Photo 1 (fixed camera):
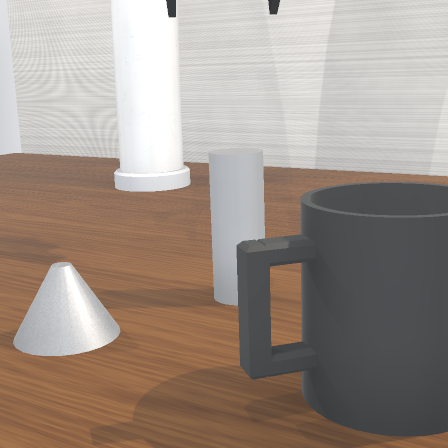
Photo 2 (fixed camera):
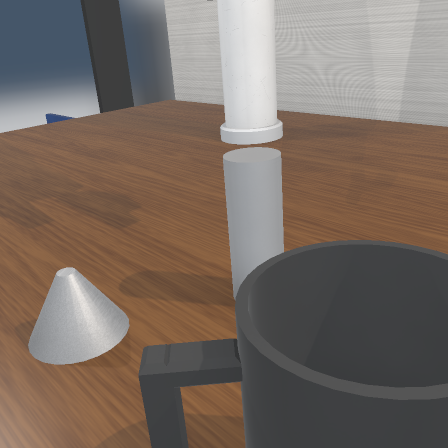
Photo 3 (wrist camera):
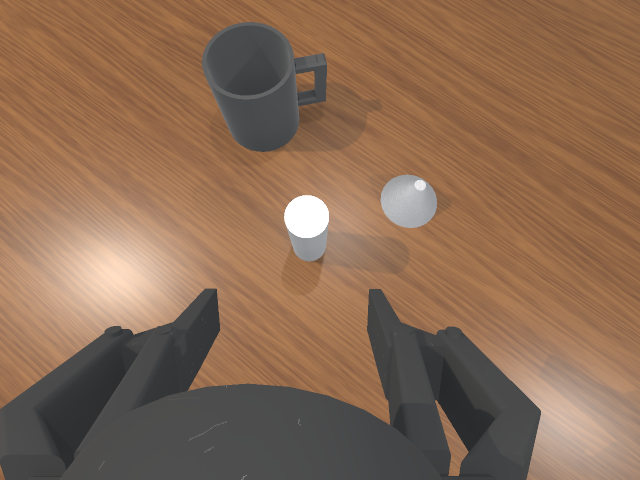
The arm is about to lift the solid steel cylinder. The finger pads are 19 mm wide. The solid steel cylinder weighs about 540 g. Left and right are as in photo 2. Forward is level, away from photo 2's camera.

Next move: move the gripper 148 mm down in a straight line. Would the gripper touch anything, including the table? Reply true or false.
false
